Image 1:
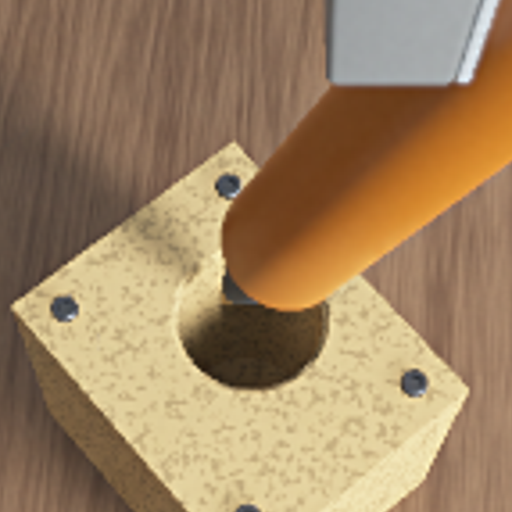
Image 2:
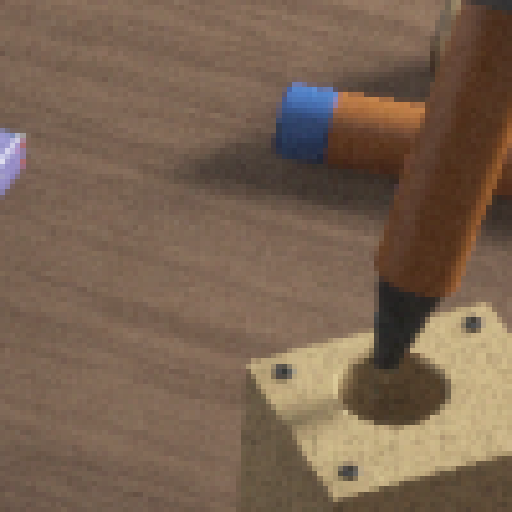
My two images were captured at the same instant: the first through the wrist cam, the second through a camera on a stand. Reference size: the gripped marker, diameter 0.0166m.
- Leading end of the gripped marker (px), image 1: [225, 299]
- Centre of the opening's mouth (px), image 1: [250, 318]
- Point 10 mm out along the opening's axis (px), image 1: [251, 287]
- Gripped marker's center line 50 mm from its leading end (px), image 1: [357, 177]
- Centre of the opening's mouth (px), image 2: [392, 387]
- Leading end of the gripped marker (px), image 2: [373, 394]
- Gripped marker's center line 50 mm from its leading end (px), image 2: [454, 161]
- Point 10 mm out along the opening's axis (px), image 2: [395, 347]
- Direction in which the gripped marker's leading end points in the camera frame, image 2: [-0.23, 0.81, 0.53]
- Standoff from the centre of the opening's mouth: 0 mm
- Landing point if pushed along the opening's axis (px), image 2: [373, 395]
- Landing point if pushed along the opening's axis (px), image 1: [225, 300]
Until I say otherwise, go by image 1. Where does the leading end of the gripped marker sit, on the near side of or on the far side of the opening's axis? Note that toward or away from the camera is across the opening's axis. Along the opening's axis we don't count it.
Far side
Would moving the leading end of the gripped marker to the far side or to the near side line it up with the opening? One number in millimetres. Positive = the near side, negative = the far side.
3
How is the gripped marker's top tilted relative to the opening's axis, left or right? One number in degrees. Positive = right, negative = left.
16
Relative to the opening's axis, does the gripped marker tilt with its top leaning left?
No
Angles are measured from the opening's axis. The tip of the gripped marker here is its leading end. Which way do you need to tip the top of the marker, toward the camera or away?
away
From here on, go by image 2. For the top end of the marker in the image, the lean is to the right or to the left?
right
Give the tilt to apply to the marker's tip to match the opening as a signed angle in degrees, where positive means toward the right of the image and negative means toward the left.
+12°
